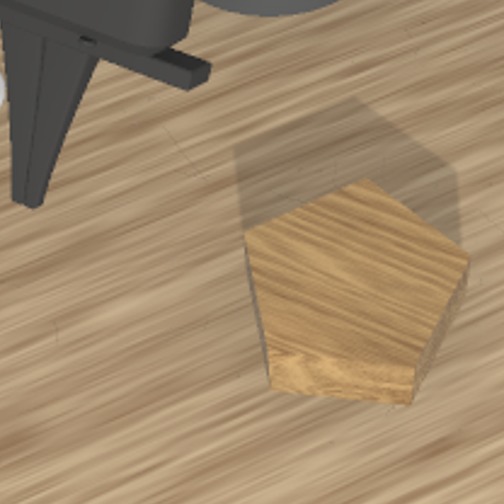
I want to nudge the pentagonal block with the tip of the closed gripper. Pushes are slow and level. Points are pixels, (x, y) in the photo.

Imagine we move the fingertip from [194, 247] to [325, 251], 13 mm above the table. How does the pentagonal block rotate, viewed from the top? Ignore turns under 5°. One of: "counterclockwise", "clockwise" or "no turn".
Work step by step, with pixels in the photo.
In the photo, it goes mostly right.
The center of mass is at [352, 296].
The push's line passes above the center of mass.
Pushing right, above the center of mass, turns it clockwise.
Answer: clockwise
